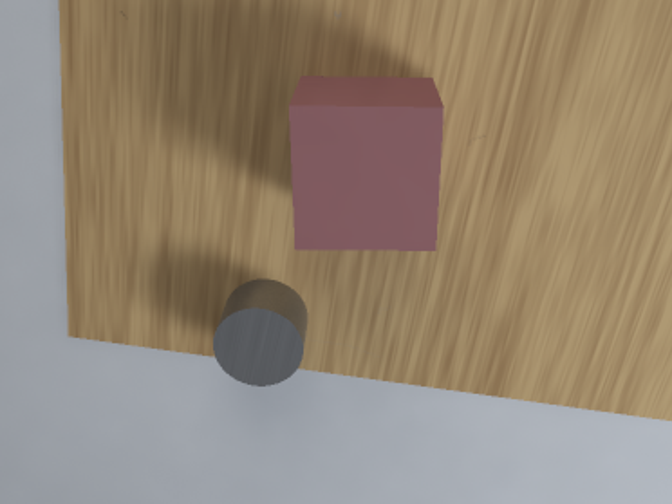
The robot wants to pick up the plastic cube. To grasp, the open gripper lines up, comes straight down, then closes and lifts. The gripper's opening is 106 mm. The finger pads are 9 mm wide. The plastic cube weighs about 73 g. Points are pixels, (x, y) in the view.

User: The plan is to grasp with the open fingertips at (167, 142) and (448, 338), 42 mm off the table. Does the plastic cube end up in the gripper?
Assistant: No.
